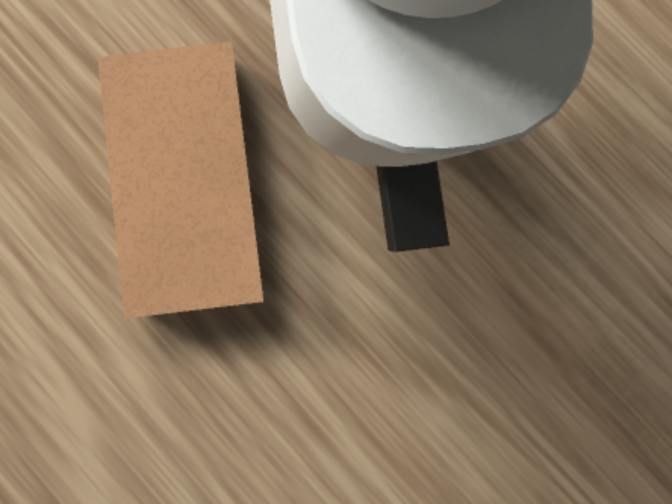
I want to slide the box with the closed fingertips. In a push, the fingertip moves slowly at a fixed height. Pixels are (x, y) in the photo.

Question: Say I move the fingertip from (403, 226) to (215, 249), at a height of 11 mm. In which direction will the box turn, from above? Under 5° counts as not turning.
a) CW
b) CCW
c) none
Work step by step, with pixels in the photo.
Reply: In the photo, it goes mostly left.
The center of mass is at (182, 178).
The push's line passes below the center of mass.
Pushing left, below the center of mass, turns it clockwise.
Answer: a
